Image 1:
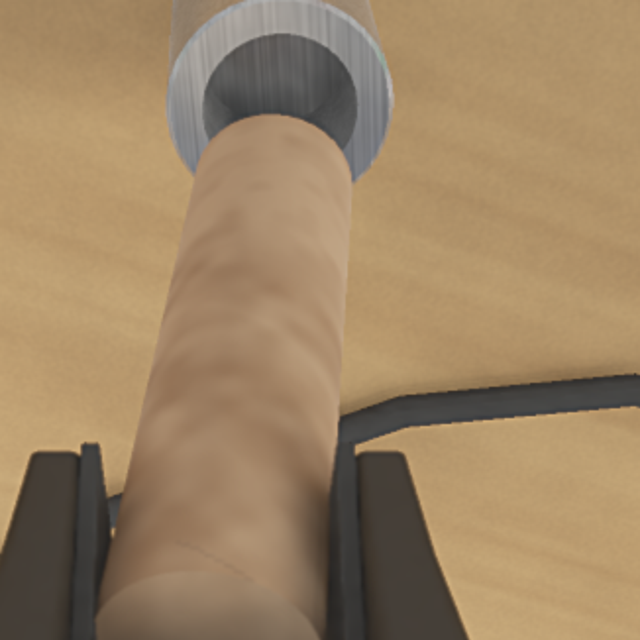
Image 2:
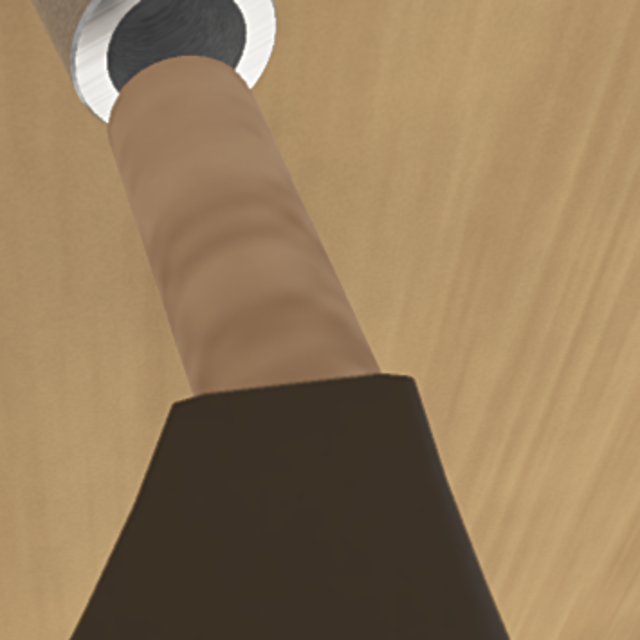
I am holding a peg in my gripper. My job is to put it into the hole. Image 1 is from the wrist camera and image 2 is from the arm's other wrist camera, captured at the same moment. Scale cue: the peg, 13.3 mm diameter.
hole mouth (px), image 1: (279, 110)
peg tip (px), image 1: (273, 187)
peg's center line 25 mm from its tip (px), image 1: (248, 362)
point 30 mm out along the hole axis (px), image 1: (296, 266)
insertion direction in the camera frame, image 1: [0.00, -0.57, 0.82]
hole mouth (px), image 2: (177, 49)
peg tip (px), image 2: (182, 122)
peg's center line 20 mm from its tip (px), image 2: (241, 271)
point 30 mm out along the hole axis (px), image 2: (307, 271)
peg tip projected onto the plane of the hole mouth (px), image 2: (145, 56)
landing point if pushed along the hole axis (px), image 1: (269, 142)

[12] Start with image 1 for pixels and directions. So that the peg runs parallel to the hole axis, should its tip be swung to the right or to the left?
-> left

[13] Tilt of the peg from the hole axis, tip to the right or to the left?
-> right

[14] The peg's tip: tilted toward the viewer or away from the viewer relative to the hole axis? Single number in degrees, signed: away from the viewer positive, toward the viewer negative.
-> -5

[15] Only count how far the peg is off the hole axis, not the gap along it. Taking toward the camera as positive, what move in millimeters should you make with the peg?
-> 2.8 mm

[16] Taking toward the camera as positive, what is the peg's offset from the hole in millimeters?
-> -2.8 mm
